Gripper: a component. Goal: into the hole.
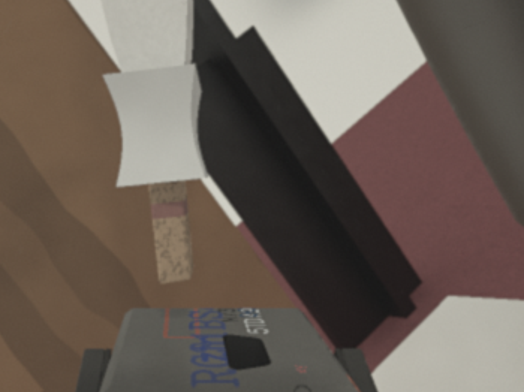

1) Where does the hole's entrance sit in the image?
[246, 350]
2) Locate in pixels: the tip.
[178, 275]
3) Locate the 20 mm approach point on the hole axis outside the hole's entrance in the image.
[250, 216]
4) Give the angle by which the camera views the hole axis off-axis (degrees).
69°
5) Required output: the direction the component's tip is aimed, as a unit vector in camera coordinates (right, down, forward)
[0.10, 0.97, 0.21]
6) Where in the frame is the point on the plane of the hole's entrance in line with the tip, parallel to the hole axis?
[178, 334]
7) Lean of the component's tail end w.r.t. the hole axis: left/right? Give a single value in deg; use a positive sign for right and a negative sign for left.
-6
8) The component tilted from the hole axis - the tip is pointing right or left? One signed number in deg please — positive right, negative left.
6
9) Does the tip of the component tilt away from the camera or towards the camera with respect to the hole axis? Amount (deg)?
towards, 4°
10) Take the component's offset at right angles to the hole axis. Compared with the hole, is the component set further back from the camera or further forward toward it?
Further back
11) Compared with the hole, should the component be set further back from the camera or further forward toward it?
Further forward
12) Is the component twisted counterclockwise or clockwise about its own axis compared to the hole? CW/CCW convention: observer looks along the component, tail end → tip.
clockwise
